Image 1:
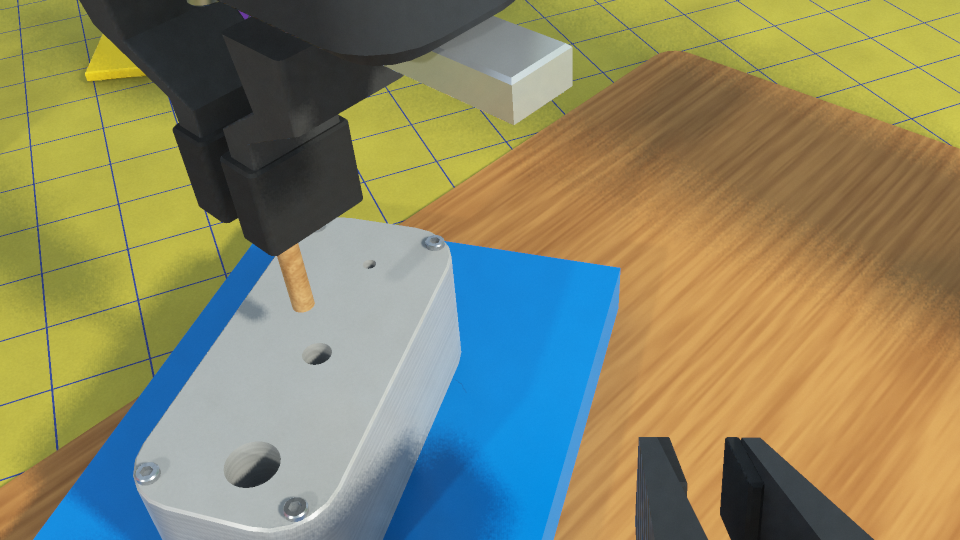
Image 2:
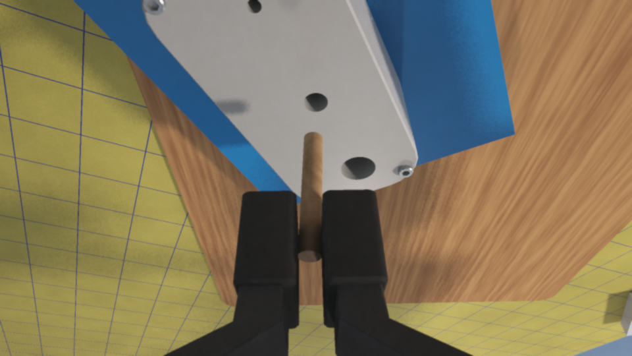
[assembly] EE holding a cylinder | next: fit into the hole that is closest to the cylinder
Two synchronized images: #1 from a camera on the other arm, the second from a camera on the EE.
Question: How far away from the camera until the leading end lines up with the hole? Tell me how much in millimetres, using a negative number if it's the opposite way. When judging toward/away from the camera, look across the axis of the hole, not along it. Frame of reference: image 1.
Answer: -0.9
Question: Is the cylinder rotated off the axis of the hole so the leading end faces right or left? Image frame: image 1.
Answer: right
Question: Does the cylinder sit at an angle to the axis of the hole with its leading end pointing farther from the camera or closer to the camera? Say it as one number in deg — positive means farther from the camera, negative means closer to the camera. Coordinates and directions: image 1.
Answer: -2
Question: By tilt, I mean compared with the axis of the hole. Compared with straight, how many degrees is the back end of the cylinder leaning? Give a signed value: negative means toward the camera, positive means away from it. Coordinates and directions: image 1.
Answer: +2°
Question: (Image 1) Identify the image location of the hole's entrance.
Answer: [317, 353]
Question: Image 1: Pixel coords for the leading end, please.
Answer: [303, 304]
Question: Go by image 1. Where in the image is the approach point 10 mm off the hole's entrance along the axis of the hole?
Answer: [308, 319]
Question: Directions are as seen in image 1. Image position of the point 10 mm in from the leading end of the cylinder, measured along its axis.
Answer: [292, 266]
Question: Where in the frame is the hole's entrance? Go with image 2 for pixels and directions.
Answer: [315, 102]
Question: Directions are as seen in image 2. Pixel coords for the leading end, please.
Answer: [313, 138]
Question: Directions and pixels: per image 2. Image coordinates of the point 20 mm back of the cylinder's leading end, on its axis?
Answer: [311, 208]
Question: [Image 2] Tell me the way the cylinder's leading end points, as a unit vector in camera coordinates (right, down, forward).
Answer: [0.02, -0.77, 0.64]
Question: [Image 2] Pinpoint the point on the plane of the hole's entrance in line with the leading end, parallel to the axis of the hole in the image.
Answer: [312, 101]
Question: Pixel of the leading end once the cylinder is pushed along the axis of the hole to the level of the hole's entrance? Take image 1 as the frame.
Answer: [315, 351]
